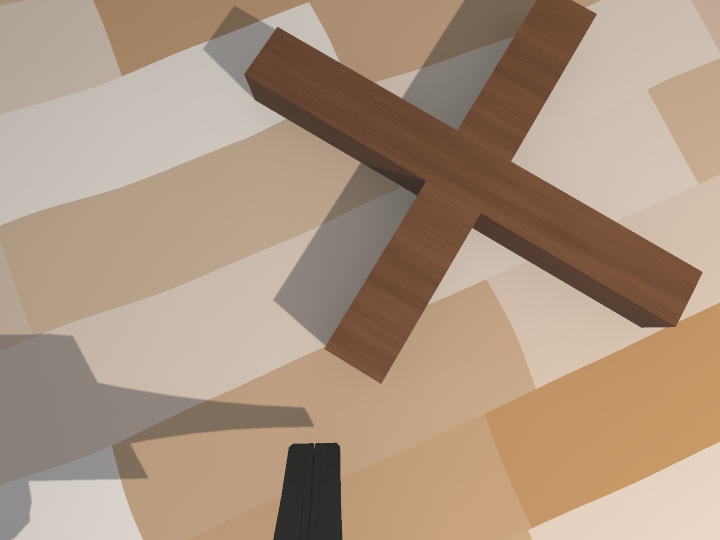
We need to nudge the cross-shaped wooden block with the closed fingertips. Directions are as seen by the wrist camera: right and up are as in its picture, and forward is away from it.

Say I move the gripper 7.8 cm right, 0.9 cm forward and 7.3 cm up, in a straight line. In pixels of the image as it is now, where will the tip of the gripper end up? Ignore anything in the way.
(579, 191)

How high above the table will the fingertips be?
1.1 cm

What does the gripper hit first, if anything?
The cross-shaped wooden block

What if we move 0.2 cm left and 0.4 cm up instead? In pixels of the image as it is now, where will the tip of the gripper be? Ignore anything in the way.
(307, 433)
